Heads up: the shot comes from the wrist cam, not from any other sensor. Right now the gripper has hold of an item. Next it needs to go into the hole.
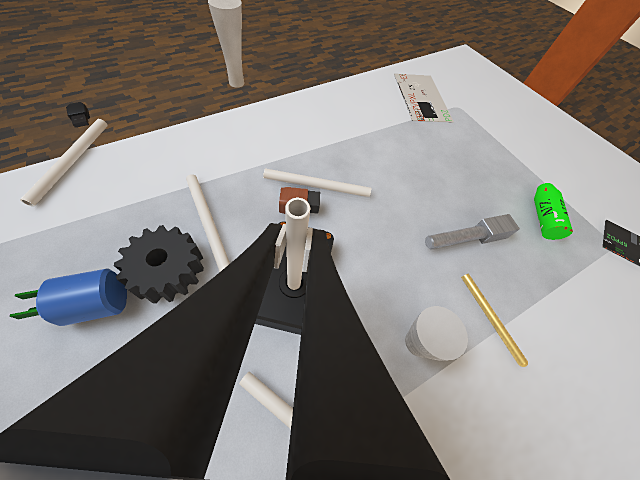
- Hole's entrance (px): [294, 281]
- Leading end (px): [294, 283]
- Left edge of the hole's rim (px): [286, 281]
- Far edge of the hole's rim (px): [295, 274]
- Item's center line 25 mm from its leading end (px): [294, 272]
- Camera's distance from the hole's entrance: 20.0 cm
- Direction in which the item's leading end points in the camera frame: [-0.10, 0.41, 0.91]
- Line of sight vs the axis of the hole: 21 deg
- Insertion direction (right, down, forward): [-0.11, 0.50, 0.86]
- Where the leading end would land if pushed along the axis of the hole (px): [294, 283]
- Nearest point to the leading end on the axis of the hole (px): [294, 281]
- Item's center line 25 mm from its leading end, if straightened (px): [295, 268]
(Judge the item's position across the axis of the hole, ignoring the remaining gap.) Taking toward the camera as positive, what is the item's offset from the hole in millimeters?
1.4 mm
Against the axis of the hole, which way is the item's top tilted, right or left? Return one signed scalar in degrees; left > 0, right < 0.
1
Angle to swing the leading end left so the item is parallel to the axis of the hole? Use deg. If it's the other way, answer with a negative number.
1
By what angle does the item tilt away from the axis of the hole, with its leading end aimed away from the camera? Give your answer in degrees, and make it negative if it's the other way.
6
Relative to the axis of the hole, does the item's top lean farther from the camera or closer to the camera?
Closer
